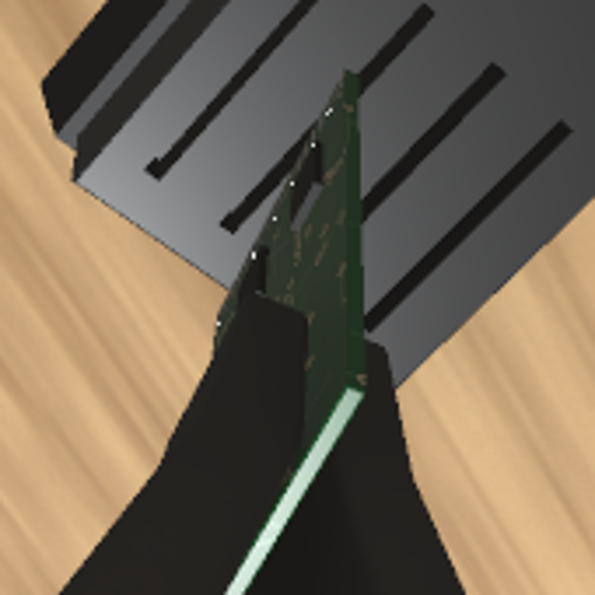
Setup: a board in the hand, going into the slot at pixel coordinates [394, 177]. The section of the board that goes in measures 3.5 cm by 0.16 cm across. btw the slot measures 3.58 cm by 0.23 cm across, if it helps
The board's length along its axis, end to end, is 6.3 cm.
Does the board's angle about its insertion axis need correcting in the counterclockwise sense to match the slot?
No.
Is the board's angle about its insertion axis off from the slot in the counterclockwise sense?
Yes.
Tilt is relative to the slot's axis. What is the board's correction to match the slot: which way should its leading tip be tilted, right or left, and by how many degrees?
Left, 4.7 degrees
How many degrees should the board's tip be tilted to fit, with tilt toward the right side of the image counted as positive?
-4.7°
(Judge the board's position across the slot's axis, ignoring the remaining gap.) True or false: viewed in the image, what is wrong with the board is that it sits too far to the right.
False
